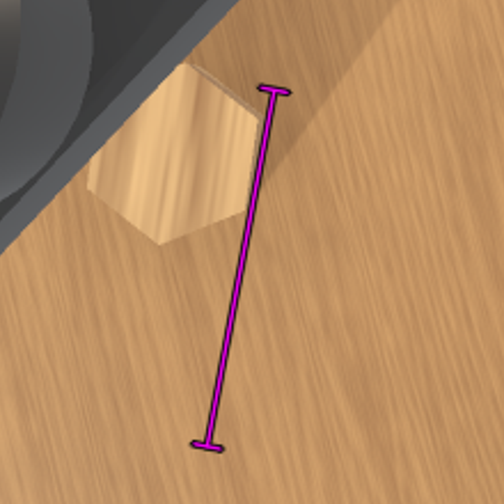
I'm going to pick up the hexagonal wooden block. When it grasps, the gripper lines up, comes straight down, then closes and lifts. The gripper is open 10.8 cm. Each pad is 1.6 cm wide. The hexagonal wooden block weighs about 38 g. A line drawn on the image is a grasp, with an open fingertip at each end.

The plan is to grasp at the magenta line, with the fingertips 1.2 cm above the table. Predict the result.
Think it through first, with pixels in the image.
Open fingertips: (207, 446) and (274, 90)
Way in: clear.
The fingers overlap it by 2.4 cm from their tips.
They only catch its edge, so the first finger pushes it aside.
Answer: A finger catches its edge, and pushes it aside.
